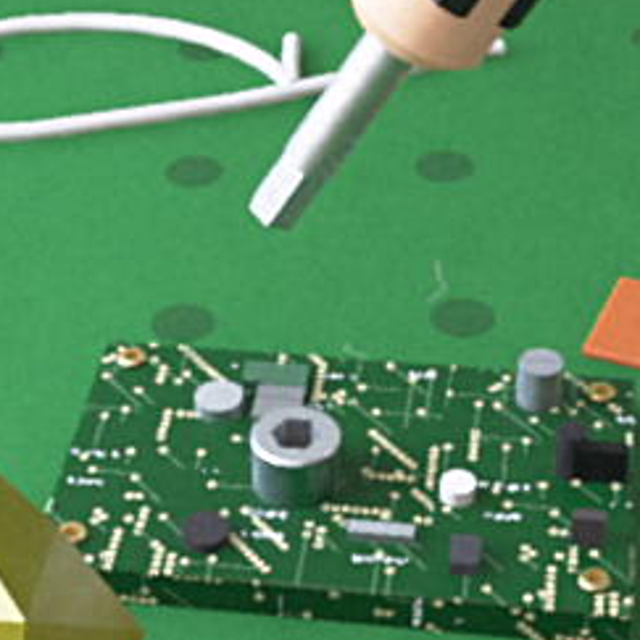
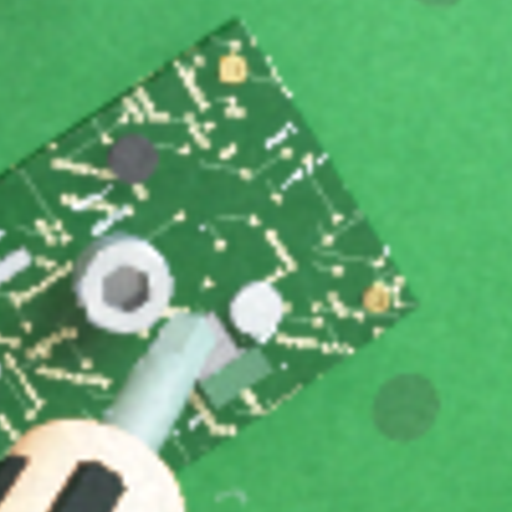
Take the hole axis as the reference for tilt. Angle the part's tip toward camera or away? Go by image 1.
toward
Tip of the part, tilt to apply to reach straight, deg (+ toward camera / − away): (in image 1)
4°
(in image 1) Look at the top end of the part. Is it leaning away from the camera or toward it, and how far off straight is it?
Toward the camera, 4 degrees
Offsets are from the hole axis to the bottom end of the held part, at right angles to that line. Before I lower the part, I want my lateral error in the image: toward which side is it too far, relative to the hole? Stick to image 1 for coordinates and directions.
The left.
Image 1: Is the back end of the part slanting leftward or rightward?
It slants rightward.
